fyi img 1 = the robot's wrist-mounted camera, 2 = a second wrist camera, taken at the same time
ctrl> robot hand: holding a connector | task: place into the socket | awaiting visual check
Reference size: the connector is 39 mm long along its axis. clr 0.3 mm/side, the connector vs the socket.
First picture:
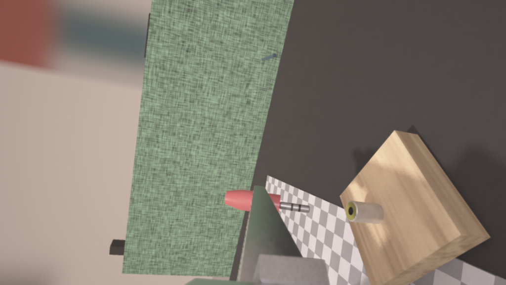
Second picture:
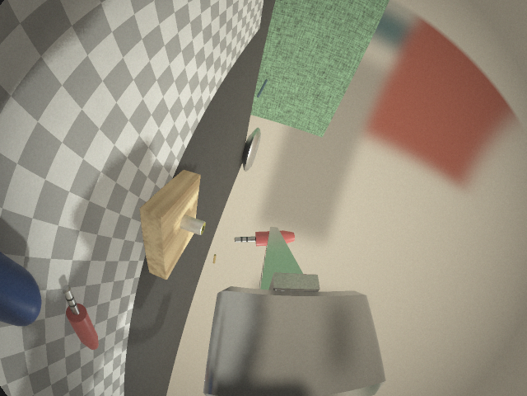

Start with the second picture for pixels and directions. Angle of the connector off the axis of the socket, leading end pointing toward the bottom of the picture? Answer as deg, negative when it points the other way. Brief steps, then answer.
Leading end at (234, 239)
30 mm back along its center line: (279, 237)
If it were straight, that would be at (278, 252)
The difference has a component of 14.6 px toward the top of the picture
At about 1.5 px/mm, that's 14.6 / 1.5 = 9.7 mm
Its back end leans asin(9.7 / 30) = 19° that way, so its leading end points toward the bottom of the picture
Answer: 19
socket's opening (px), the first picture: (350, 211)
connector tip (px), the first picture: (309, 209)
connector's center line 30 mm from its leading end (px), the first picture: (245, 200)
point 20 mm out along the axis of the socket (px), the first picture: (313, 207)
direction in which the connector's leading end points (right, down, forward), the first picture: [0.99, 0.13, -0.08]
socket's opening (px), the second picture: (203, 228)
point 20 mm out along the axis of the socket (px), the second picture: (231, 237)
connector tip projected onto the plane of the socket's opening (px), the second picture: (202, 229)
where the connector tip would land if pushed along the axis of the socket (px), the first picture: (351, 213)
